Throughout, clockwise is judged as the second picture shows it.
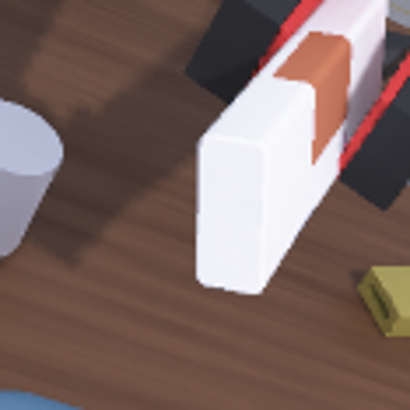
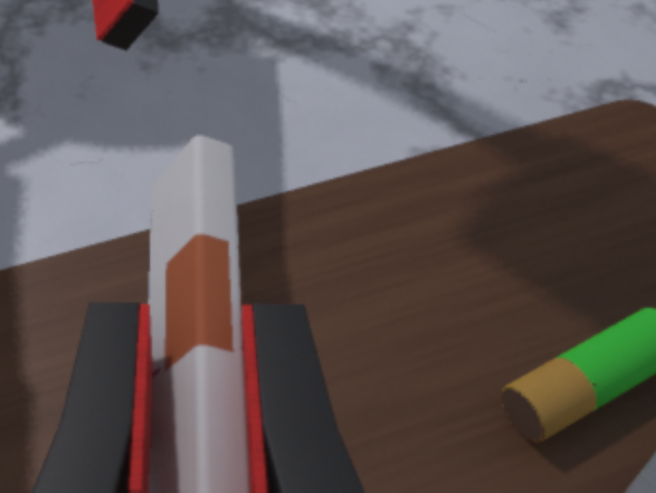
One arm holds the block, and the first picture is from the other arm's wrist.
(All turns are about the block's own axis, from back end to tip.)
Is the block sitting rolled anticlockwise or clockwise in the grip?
Clockwise
